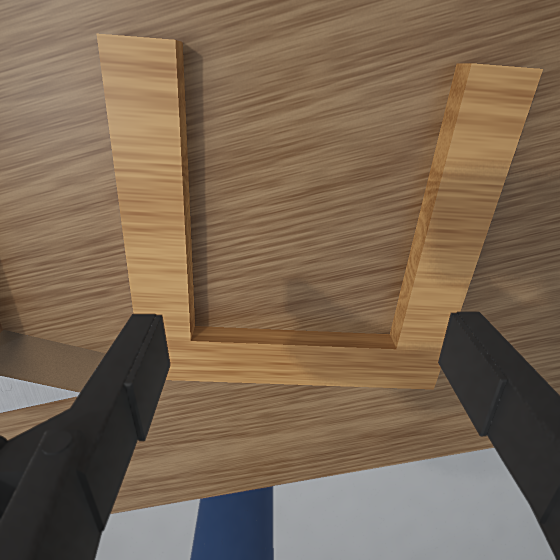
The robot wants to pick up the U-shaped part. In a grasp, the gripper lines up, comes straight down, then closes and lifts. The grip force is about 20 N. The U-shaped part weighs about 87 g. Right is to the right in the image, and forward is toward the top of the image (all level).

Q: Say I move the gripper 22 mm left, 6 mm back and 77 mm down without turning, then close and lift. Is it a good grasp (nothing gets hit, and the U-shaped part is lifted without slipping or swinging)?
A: No
